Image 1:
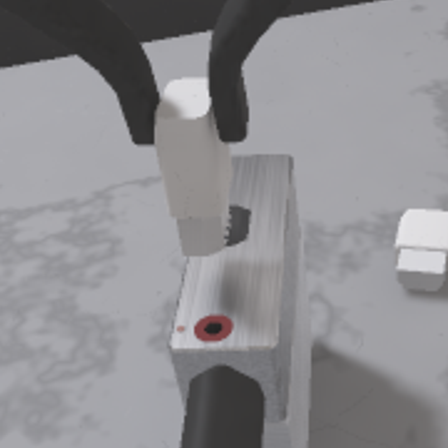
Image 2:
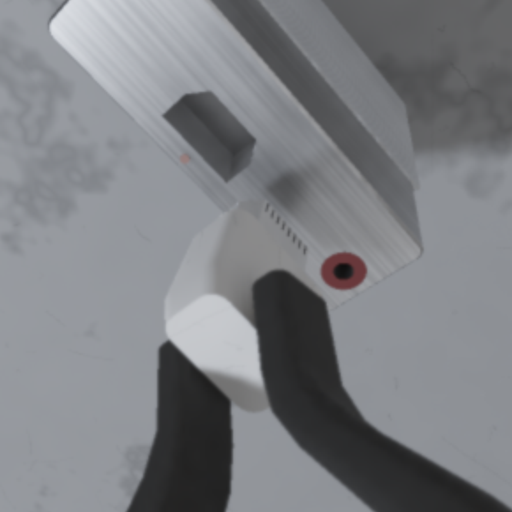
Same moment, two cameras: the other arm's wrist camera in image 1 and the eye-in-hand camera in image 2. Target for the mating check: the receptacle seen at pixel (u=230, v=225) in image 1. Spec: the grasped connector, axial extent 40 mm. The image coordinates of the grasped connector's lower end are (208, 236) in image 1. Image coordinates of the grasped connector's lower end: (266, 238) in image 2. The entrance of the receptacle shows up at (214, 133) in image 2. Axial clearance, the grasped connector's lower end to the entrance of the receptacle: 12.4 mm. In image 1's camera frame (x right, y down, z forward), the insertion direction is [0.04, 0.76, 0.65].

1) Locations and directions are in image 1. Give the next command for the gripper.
Tilt the grasped connector's back end 4° nearer to the camera, pivoting on its tip. Move the grasped connector 0.0064 m to the right and 0.0191 m further from the camera. Then guide it straight in.
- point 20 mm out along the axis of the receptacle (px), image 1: (221, 168)
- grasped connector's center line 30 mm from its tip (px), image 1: (192, 134)
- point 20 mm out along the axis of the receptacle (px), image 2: (198, 178)
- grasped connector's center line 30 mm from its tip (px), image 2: (242, 321)
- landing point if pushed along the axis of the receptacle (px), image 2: (271, 208)
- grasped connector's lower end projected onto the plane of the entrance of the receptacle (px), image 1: (215, 271)
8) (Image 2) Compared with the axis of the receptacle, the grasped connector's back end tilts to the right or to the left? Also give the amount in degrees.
left, 4°
